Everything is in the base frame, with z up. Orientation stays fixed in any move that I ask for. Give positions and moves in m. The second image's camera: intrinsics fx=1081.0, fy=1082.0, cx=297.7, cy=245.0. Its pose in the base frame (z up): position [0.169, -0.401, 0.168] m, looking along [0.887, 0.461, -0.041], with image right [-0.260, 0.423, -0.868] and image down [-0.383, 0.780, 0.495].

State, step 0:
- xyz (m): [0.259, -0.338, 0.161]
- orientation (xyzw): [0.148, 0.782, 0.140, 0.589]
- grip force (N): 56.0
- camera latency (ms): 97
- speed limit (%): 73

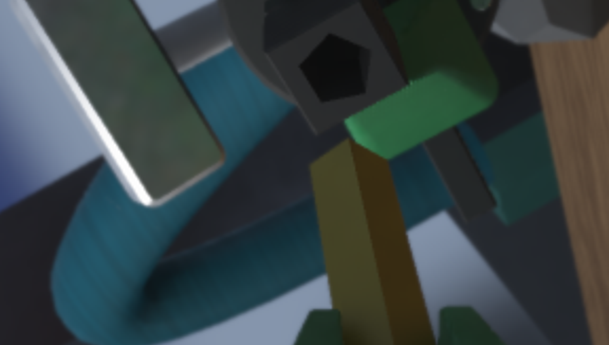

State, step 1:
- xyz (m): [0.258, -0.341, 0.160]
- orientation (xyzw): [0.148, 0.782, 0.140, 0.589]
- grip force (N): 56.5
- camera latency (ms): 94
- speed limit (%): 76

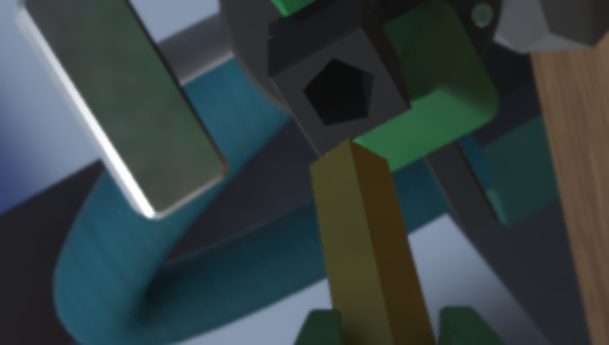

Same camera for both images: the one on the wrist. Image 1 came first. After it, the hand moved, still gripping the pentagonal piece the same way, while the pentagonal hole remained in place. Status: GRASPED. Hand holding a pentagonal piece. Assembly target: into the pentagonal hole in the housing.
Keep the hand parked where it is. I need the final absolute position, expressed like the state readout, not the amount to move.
[0.258, -0.341, 0.160]
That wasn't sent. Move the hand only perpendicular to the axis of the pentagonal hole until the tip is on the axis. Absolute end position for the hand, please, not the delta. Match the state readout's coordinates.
[0.258, -0.344, 0.159]
